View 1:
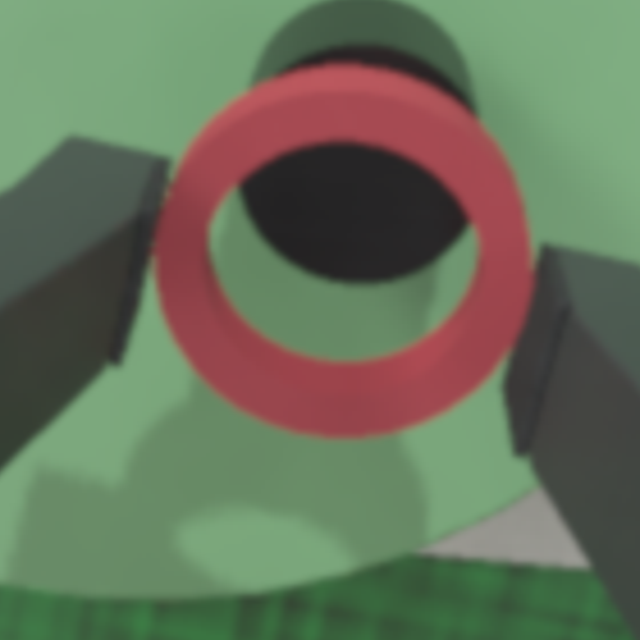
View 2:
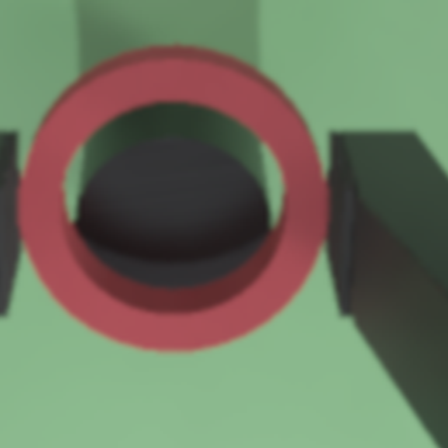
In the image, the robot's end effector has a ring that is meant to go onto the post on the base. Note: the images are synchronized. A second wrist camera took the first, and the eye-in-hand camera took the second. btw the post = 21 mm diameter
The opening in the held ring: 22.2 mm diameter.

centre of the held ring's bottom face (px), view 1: (343, 240)
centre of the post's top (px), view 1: (360, 166)
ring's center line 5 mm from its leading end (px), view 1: (342, 264)
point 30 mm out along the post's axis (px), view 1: (360, 288)
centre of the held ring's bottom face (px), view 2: (173, 187)
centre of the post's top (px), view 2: (173, 231)
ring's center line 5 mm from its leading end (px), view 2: (173, 204)
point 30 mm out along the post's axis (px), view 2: (173, 383)
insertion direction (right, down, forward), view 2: [0.00, -0.30, 0.96]
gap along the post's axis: 2.2 mm
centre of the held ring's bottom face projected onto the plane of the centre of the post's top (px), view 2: (173, 179)
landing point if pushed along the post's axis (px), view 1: (344, 232)

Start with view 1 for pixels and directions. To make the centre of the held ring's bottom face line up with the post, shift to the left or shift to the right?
right

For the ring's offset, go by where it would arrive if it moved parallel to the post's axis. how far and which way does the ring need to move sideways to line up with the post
1.3 mm right

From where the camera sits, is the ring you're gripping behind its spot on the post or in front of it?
Behind

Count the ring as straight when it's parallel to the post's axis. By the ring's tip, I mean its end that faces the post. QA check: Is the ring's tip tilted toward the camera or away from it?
The tip is tilted 4° toward the camera.
